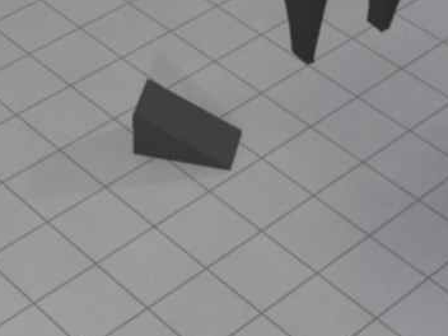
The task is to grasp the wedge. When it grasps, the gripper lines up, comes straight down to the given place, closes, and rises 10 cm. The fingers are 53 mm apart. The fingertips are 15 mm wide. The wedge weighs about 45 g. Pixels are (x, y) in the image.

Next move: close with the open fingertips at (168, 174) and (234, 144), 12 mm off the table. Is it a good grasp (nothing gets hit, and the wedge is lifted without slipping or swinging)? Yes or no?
No
